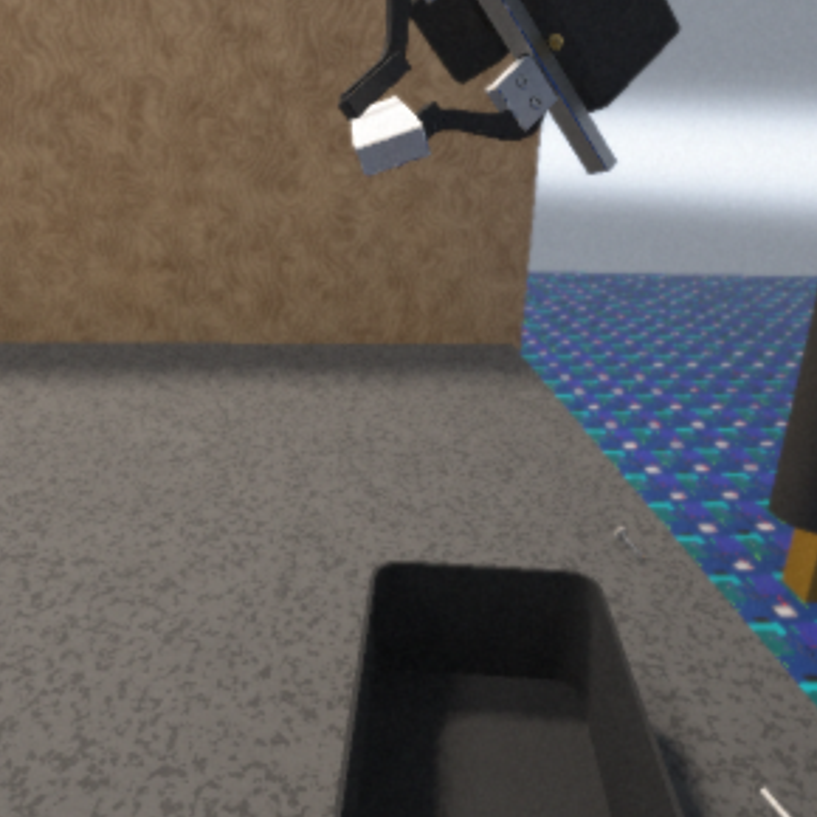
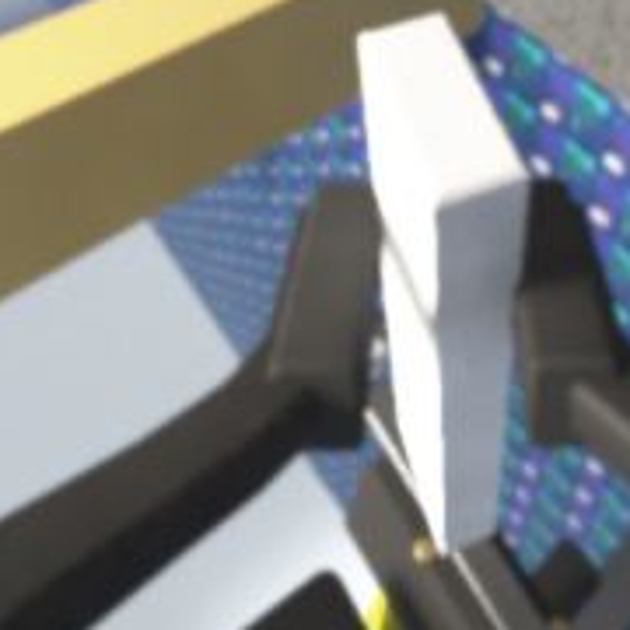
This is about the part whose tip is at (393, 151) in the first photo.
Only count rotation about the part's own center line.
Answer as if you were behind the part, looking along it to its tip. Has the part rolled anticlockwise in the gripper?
yes

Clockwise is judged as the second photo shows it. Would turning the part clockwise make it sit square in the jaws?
yes

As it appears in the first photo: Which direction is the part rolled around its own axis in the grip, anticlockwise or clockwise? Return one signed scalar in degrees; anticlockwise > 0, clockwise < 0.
-20
